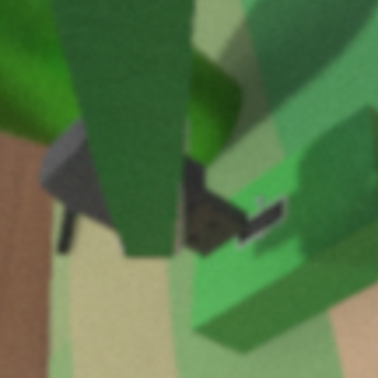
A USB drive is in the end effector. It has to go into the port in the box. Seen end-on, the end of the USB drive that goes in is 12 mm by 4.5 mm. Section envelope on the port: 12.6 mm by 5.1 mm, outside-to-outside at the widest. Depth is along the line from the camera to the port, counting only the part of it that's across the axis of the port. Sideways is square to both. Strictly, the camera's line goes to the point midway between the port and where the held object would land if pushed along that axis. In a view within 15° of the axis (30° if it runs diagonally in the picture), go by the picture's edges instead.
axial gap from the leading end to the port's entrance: 7.8 mm
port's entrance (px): (260, 222)
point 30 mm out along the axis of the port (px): (135, 150)
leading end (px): (226, 235)
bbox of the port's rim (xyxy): [238, 197, 284, 246]
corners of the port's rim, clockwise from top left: (239, 226), (283, 197), (284, 217), (238, 246)
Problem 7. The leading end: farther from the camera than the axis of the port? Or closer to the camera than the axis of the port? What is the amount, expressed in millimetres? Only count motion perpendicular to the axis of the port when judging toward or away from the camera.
closer, 4.8 mm
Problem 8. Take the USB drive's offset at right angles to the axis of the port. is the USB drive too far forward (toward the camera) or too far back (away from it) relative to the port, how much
too far forward, 4.8 mm
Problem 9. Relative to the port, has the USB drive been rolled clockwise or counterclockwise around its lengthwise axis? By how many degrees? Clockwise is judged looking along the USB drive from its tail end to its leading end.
counterclockwise, 1°
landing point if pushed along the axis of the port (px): (257, 253)
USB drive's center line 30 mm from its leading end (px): (92, 163)
